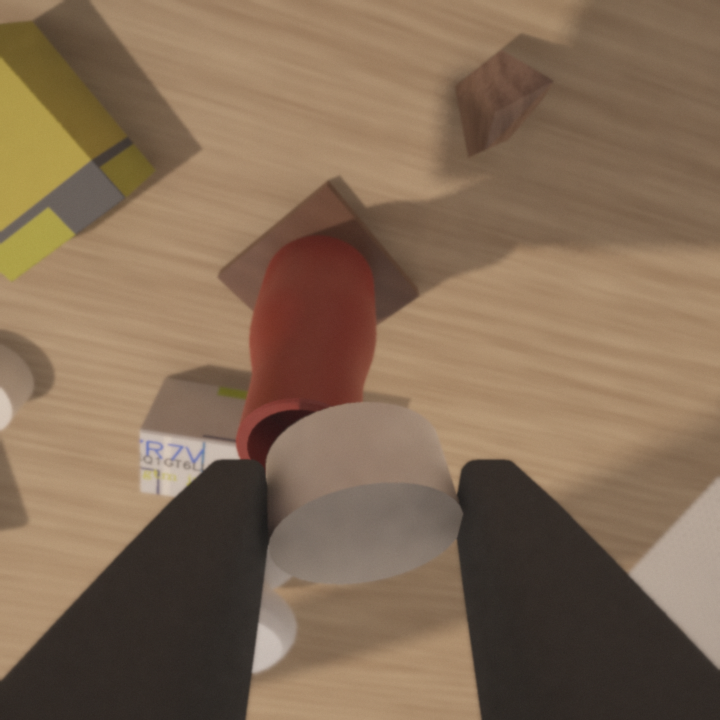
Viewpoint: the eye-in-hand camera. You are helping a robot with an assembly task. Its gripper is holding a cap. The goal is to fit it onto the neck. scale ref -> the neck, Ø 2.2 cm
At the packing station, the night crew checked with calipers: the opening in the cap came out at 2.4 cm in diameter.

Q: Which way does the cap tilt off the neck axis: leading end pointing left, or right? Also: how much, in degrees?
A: Left, 9°
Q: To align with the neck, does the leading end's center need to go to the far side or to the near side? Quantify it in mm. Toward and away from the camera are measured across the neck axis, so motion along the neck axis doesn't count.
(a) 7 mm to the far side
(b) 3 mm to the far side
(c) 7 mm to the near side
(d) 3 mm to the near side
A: a
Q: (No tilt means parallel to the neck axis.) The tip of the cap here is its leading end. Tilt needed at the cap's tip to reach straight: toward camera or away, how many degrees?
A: Away, 9°
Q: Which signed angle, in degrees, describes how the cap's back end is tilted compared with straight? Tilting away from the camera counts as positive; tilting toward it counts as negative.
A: +9°
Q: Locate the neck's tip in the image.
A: [299, 449]
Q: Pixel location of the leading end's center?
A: [353, 459]
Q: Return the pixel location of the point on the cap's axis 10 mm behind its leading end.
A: [364, 518]
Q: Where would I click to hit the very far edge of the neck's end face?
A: [298, 492]
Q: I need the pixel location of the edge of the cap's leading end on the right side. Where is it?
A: [437, 452]
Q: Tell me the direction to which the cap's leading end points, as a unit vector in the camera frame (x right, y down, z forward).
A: [-0.15, -0.68, 0.72]
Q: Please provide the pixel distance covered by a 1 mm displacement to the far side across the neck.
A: 4.3
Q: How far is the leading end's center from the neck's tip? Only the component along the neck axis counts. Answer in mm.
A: 9 mm
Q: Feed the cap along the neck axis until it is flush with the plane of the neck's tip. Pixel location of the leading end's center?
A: [354, 422]
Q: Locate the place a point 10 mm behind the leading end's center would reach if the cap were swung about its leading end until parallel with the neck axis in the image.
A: [353, 511]
